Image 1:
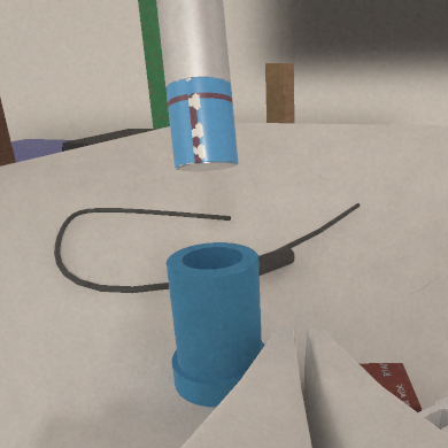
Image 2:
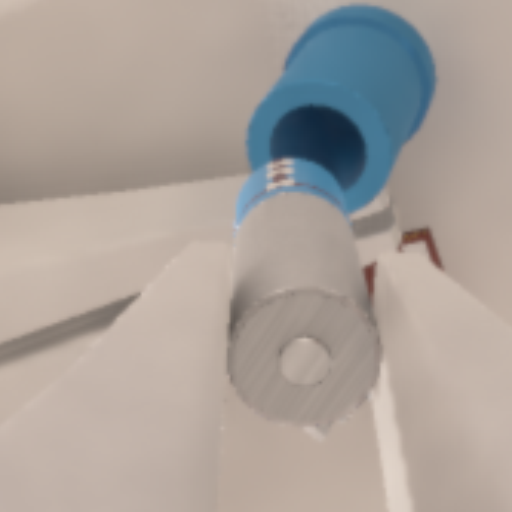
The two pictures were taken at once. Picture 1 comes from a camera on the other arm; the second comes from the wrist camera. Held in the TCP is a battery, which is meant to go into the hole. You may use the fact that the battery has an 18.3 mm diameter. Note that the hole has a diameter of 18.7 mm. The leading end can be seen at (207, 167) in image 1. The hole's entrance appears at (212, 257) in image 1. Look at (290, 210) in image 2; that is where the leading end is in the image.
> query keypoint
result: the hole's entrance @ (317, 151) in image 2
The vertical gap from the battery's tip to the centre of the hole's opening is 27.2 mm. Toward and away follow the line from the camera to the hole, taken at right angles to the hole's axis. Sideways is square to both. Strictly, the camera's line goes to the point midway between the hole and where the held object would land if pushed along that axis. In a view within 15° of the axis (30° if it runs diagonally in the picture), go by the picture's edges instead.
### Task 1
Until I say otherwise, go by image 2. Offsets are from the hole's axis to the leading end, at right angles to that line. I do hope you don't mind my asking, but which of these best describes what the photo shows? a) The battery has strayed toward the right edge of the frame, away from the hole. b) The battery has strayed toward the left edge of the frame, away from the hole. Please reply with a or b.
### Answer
a
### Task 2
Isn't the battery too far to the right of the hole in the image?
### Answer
Yes
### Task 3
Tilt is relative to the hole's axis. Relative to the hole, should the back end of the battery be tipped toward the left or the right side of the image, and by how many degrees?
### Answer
Toward the left side, 9.0 degrees
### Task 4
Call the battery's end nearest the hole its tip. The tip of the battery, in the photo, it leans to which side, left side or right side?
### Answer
left
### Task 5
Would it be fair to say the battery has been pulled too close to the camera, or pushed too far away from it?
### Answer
pulled
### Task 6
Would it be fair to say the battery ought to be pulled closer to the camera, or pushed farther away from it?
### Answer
pushed
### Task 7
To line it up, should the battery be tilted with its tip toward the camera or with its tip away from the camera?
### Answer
Tilt it 16.3° with its tip toward the camera.
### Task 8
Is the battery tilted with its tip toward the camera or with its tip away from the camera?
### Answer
It's tilted 16.3° with its tip away from the camera.
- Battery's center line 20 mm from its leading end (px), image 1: (199, 95)
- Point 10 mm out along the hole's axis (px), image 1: (210, 226)
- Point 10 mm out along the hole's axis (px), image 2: (305, 172)
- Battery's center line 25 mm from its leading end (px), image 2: (295, 256)
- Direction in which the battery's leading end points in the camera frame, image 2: [0.01, -0.19, 0.98]
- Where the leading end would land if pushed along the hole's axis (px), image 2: (326, 149)
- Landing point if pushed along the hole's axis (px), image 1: (213, 255)
